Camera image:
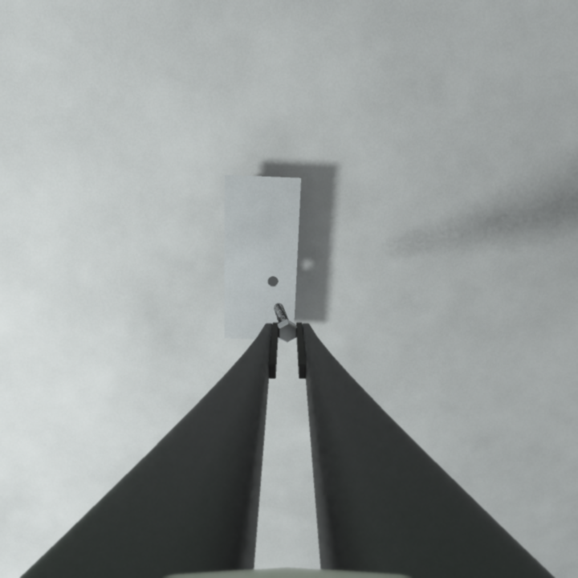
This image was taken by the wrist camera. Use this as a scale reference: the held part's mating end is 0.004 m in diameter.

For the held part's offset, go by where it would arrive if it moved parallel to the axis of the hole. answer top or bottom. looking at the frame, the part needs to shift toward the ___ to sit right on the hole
top
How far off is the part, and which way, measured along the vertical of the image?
2.2 mm toward the bottom
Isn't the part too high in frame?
No
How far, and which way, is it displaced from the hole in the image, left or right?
3.4 mm right
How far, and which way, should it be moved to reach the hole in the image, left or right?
3.4 mm left
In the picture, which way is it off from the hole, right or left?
right
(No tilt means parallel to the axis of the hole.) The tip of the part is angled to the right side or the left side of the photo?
It is angled to the left side.
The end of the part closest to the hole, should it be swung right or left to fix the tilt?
It should be swung right.
